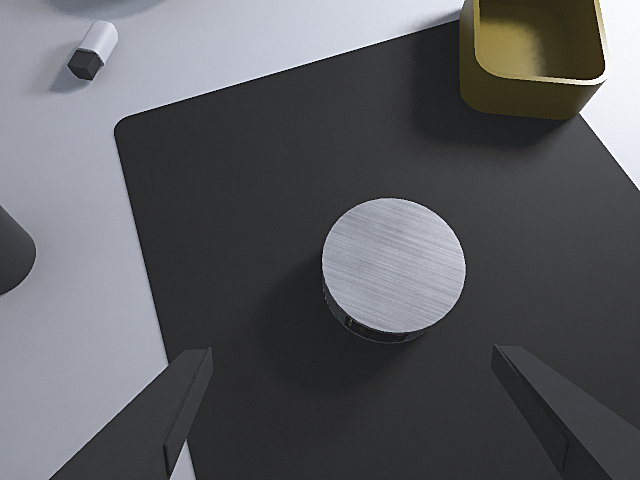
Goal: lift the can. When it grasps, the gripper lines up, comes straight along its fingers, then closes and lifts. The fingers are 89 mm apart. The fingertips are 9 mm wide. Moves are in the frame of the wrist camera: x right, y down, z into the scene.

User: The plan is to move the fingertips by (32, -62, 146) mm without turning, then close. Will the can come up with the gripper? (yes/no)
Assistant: no

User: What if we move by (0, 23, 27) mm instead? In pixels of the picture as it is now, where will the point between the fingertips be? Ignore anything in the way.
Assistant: (346, 398)

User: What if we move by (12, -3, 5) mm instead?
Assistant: (386, 342)

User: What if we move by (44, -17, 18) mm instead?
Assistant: (468, 297)

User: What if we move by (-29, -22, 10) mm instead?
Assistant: (265, 285)
